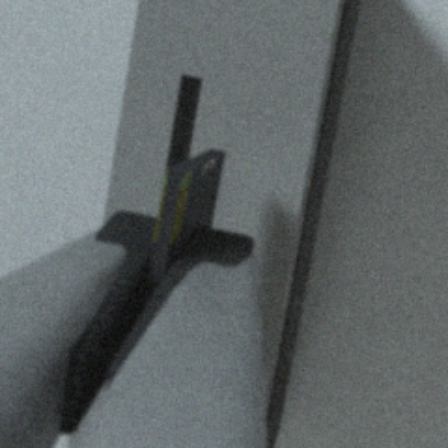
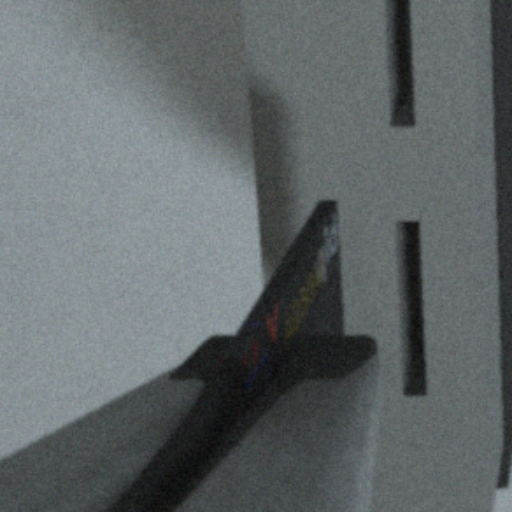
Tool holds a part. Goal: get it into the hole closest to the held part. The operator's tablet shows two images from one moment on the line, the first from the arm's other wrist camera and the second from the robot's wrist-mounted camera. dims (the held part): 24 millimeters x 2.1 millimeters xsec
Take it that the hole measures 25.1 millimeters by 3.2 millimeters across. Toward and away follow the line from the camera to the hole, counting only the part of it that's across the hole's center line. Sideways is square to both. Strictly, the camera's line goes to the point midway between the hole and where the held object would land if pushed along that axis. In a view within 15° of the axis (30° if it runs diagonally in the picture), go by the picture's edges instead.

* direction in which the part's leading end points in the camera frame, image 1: [-0.04, -0.13, 0.99]
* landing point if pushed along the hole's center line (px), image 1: [214, 220]
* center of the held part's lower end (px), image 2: [334, 291]
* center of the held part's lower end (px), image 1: [203, 232]
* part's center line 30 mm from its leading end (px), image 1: [160, 271]
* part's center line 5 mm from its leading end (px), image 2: [323, 314]
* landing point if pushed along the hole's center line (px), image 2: [355, 251]
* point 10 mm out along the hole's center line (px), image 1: [164, 165]
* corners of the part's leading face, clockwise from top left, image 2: [320, 198], [337, 198], [347, 380], [330, 380]
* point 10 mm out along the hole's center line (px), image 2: [396, 352]
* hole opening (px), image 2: [411, 309]

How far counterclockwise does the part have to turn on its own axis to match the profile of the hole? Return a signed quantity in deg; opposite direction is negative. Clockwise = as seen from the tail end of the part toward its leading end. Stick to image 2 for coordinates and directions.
1

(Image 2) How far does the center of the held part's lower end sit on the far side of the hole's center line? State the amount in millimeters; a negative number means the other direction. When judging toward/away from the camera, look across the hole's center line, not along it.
-4.7

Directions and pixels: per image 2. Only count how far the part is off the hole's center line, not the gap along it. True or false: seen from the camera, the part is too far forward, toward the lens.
True
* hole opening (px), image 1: [178, 158]

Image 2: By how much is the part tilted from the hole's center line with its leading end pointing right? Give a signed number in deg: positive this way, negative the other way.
-1
